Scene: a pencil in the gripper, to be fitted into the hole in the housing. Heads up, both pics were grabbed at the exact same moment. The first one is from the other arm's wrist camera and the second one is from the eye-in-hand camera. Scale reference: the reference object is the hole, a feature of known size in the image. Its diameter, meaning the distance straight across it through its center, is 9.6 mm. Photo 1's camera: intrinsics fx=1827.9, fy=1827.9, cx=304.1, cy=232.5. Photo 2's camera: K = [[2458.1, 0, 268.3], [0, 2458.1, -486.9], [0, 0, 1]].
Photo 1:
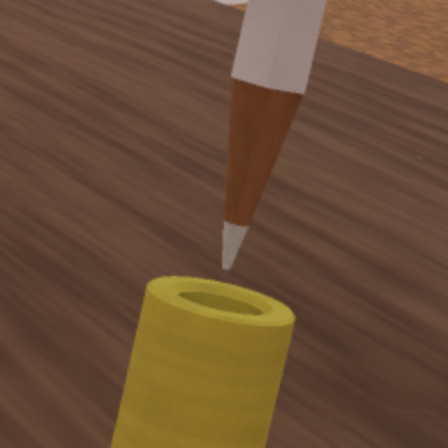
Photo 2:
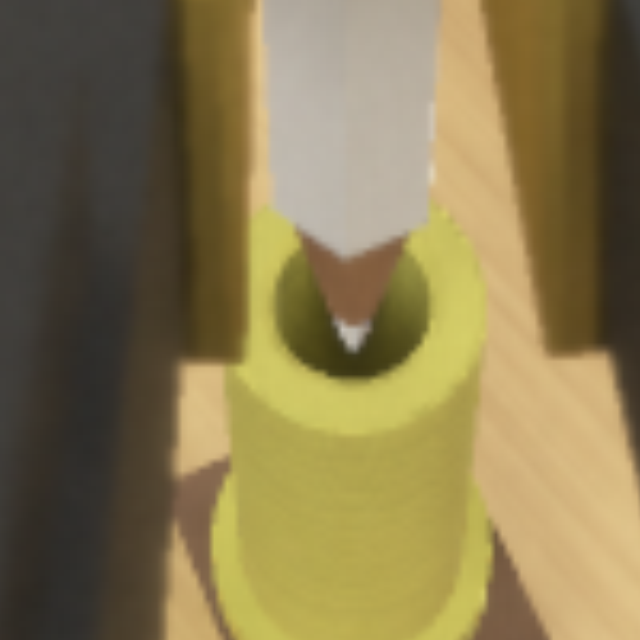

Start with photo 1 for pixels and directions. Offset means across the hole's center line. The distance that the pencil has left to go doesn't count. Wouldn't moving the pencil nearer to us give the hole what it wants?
Yes
